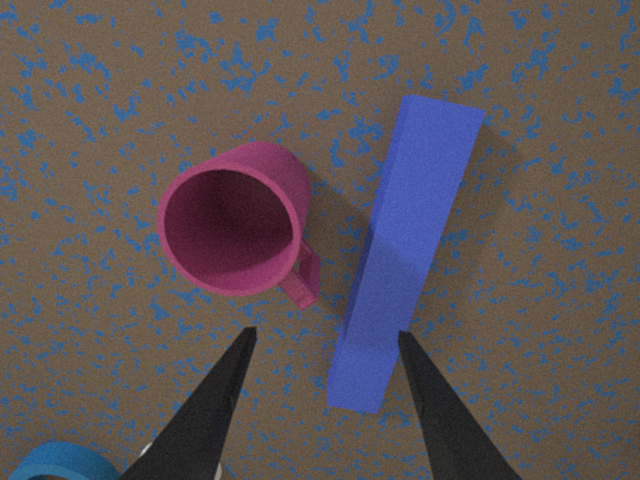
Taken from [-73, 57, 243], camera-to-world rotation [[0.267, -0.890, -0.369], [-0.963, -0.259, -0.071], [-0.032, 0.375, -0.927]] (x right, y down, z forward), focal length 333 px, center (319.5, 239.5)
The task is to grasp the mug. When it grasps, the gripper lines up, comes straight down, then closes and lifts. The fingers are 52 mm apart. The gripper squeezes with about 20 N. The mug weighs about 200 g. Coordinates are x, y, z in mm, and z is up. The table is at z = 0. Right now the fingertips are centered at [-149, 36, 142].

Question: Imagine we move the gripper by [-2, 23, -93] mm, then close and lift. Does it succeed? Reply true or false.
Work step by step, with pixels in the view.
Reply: Open fingertips: [250, 231] and [333, 233]
Their height above the table: 49 mm
Way in: clear.
The fingers overlap it by 42 mm from their tips.
Width at the pads: 8 mm
Once gripped, the pads press on it head-on.
Weight: about 200 g
Center of mass: [258, 213], 28 mm horizontally from the middle of where it's gripped
The pads can hold that.
Answer: true

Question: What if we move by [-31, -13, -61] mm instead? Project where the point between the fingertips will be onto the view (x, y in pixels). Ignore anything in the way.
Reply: [335, 314]

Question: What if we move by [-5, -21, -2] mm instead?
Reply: [375, 353]

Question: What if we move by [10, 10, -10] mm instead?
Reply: [309, 292]

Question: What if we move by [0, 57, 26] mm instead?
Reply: [134, 344]

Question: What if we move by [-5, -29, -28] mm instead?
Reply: [385, 319]

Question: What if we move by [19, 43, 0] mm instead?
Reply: [220, 261]

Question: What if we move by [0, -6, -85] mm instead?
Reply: [337, 247]

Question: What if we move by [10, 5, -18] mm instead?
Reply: [322, 285]
